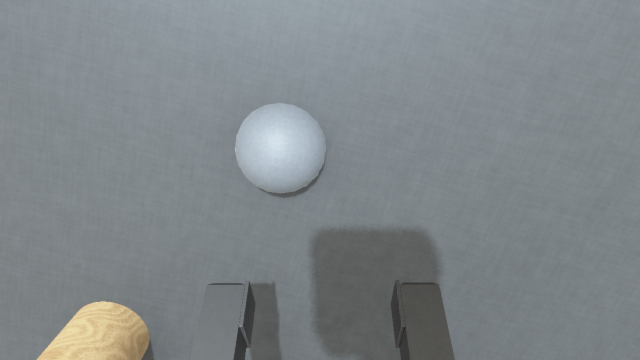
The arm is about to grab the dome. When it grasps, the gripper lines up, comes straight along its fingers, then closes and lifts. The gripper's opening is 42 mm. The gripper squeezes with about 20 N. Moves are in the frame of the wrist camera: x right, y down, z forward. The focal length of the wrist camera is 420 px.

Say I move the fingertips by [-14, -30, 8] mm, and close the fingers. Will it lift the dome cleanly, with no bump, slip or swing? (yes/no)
no

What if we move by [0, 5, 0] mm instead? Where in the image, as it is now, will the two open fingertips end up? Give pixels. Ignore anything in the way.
[252, 309] and [392, 309]

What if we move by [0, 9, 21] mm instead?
[262, 300] and [382, 300]

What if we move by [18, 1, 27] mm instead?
[313, 274] and [428, 273]

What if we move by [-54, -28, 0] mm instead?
[72, 197] and [210, 196]
